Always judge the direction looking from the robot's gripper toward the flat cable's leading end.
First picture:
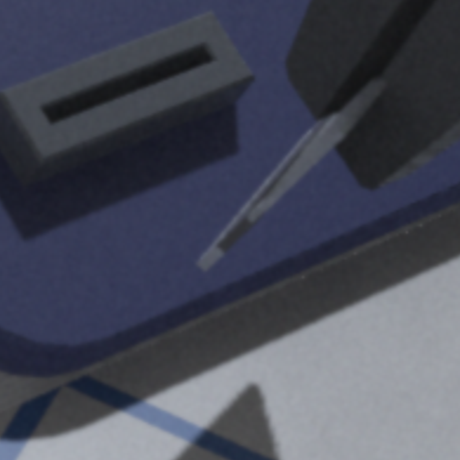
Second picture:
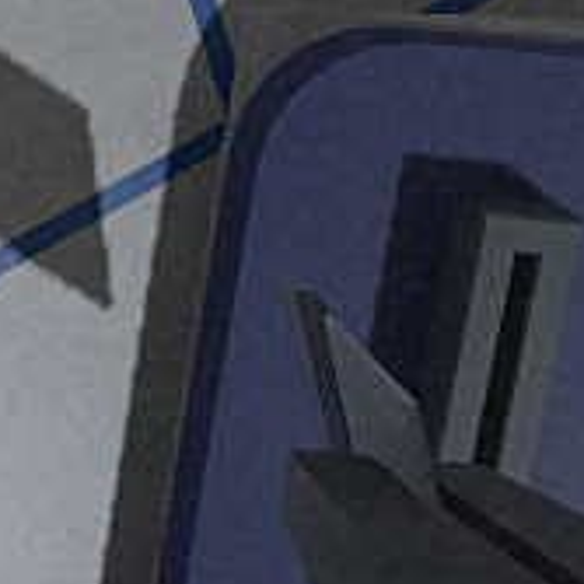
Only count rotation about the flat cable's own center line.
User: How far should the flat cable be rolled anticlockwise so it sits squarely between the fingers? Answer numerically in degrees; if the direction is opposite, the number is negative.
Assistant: -21.5
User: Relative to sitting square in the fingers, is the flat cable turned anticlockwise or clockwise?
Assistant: Anticlockwise
